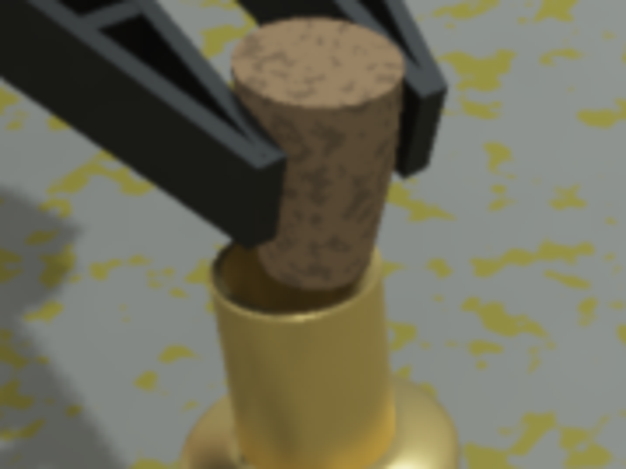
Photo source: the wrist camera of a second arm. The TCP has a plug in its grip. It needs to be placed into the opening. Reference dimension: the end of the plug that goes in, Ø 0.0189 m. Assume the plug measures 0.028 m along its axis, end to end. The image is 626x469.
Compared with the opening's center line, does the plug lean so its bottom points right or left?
Left

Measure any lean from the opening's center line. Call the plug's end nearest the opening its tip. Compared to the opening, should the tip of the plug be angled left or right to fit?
Right.

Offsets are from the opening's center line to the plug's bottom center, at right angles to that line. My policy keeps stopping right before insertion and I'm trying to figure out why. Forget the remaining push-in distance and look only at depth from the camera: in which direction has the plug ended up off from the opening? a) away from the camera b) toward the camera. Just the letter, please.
b

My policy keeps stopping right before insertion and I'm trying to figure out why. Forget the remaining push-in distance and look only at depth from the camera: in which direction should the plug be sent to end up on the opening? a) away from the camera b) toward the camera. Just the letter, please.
a

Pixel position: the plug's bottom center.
(315, 255)

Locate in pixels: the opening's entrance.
(295, 265)

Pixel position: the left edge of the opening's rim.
(221, 273)

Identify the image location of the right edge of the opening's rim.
(367, 257)

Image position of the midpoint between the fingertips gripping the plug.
(348, 168)

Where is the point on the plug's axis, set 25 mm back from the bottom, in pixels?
(317, 83)

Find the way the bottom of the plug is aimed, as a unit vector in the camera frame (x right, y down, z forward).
[-0.09, 0.73, 0.68]

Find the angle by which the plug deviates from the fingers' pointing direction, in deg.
76 degrees

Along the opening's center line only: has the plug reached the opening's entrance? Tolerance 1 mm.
No

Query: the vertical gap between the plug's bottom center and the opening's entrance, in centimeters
0.5 cm

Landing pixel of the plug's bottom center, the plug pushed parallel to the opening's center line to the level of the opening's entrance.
(319, 283)
